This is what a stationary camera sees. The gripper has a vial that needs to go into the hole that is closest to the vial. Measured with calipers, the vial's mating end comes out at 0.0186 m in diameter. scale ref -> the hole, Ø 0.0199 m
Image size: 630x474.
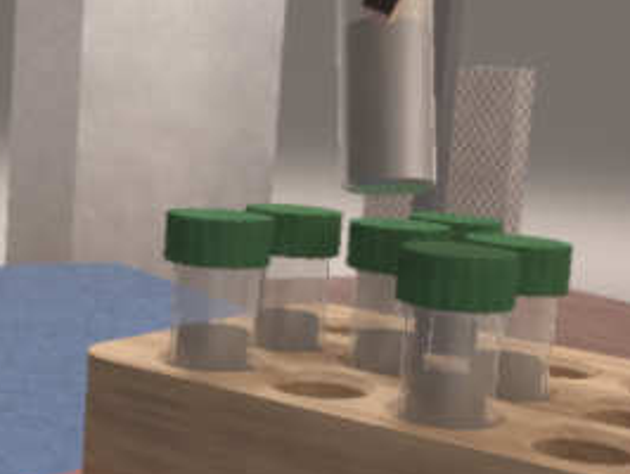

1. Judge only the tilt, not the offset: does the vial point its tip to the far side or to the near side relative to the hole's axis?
Near side
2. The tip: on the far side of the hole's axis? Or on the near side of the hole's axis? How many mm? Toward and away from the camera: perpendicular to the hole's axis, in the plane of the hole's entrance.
Near side, 11.8 mm
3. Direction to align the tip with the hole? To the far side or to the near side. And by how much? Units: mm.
Far side, 11.8 mm
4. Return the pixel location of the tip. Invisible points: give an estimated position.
[388, 189]
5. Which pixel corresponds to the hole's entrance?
[320, 384]
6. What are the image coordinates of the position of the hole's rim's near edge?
[318, 396]
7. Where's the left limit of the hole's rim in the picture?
[273, 380]
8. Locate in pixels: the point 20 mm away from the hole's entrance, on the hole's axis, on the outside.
[328, 289]
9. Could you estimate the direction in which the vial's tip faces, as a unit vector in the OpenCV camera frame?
[0.02, 1.00, -0.09]
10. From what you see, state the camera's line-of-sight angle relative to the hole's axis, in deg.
76°
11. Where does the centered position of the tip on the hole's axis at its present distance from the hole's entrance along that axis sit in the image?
[336, 181]
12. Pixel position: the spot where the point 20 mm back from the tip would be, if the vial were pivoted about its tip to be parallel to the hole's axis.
[396, 85]
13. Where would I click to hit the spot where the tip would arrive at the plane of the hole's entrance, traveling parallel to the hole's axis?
[370, 402]
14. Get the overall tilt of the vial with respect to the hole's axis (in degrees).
14°
